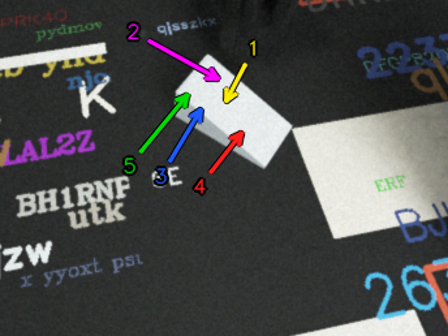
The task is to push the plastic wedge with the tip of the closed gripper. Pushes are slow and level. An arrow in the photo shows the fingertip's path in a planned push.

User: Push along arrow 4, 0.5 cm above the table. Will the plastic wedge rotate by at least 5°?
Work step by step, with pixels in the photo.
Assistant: The push goes from (211, 171) to (241, 133).
In the photo, it goes mostly up.
The center of mass is at (222, 107).
The push's line passes right of the center of mass.
Pushing up, right of the center of mass, turns it counterclockwise.
Answer: Yes.
